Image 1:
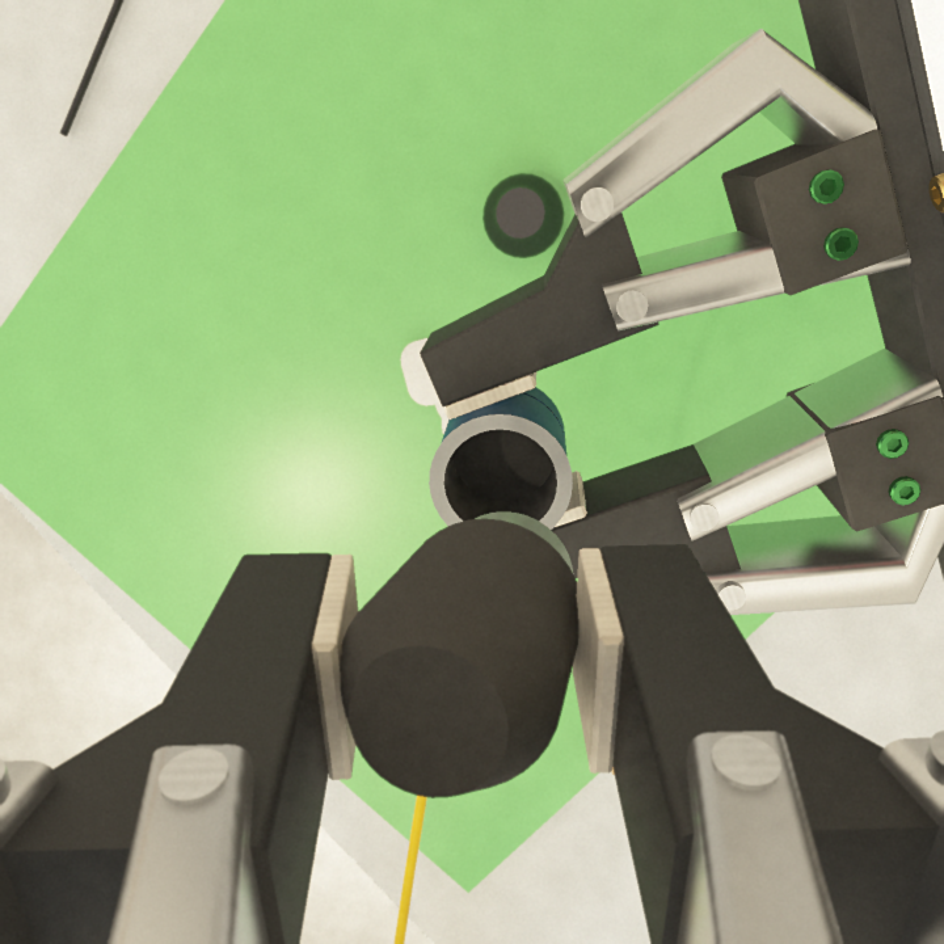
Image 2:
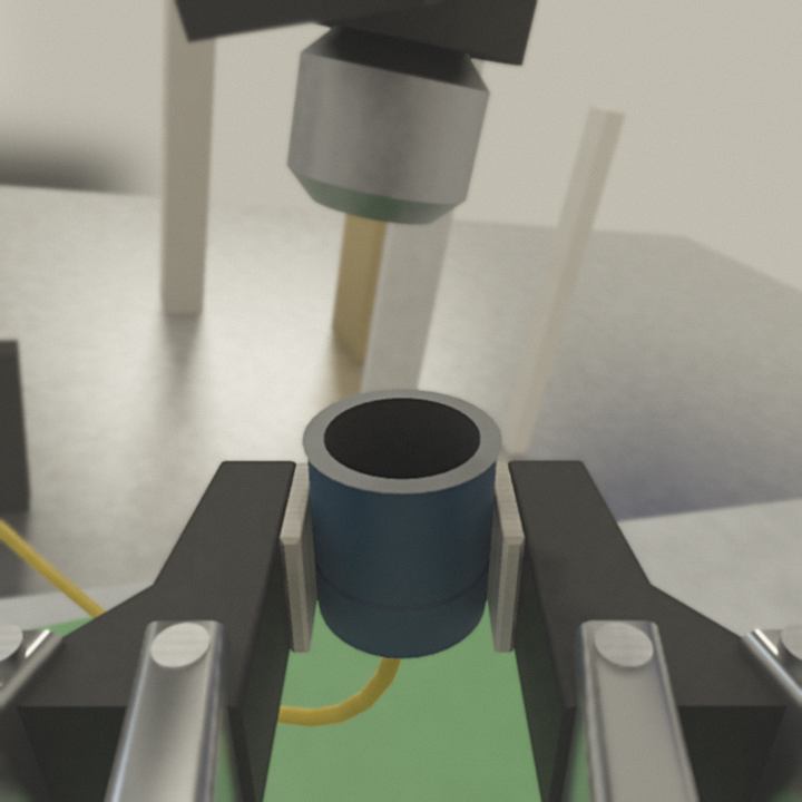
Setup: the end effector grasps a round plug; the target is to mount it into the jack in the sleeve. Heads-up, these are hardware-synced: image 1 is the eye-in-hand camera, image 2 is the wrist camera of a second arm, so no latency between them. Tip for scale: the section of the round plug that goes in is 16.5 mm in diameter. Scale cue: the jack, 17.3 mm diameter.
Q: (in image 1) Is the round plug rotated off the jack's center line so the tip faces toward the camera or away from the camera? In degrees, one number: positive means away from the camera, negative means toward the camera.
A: 8
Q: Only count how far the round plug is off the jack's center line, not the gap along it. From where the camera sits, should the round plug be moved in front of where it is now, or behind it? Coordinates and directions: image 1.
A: in front
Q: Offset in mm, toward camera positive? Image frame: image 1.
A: -1.8 mm
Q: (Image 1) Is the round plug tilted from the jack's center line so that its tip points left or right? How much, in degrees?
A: Right, 9°
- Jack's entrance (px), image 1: (500, 483)
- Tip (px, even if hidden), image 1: (510, 570)
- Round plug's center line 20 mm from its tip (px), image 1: (477, 629)
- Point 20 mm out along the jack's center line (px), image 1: (494, 538)
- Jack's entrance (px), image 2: (402, 435)
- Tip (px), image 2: (372, 208)
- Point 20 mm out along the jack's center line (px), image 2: (402, 257)
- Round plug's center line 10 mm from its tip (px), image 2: (392, 91)
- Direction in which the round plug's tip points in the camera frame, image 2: [-0.19, 0.89, 0.41]
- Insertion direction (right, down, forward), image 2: [0.00, 0.88, 0.48]
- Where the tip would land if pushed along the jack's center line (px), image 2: (377, 441)
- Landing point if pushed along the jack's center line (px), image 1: (515, 495)
